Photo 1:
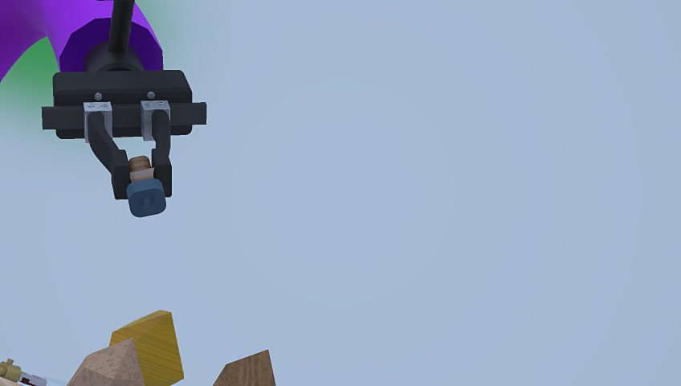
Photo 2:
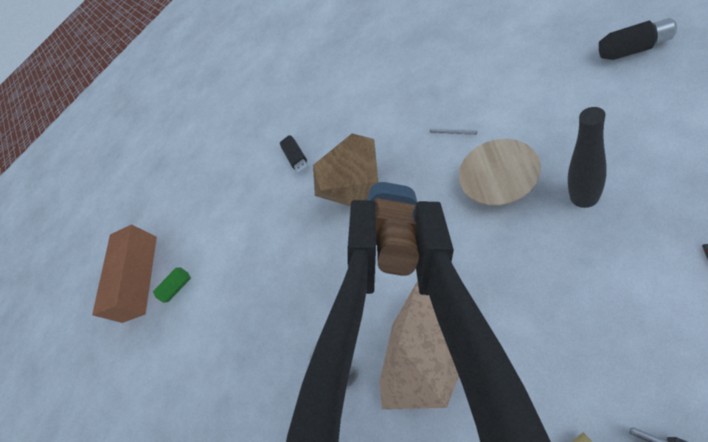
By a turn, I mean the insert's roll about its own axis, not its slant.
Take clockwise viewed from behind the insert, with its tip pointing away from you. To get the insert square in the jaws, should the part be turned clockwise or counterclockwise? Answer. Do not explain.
Counterclockwise
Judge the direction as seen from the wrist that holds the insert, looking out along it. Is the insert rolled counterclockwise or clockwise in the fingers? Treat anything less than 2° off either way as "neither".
Clockwise
